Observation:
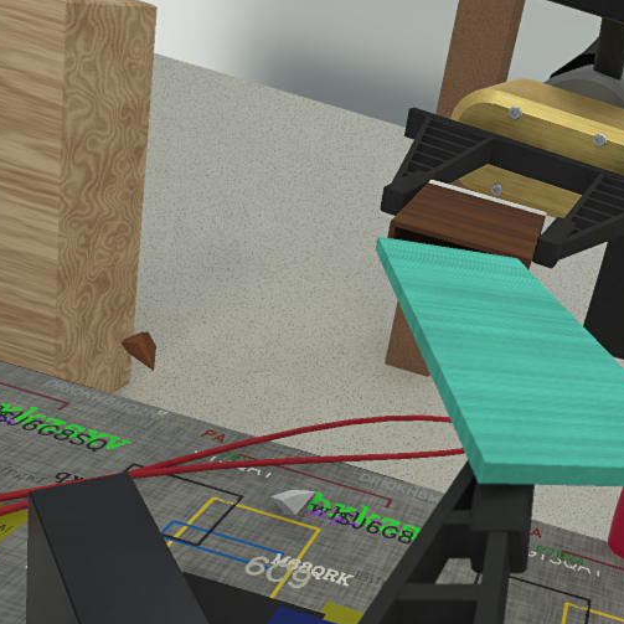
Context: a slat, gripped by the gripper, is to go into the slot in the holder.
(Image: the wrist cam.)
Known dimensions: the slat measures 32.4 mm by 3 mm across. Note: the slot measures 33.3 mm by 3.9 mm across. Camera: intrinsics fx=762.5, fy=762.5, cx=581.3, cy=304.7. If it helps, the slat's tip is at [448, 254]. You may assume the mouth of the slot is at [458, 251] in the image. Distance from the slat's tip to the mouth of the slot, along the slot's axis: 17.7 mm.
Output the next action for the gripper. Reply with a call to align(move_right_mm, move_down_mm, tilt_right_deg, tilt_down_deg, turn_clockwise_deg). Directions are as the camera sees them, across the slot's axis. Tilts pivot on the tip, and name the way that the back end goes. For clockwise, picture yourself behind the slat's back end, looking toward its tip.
align(-1.8, 5.6, -24, 1, 0)
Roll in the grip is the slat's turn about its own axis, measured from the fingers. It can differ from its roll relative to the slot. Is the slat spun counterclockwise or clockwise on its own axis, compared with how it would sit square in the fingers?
clockwise
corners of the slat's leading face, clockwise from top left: [377, 236], [517, 258], [514, 270], [375, 249]
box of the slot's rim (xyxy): [392, 226, 524, 276]
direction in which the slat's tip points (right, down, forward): [-0.36, -0.35, 0.86]
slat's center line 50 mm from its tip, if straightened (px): [384, 353]
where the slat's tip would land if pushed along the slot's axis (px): [464, 230]
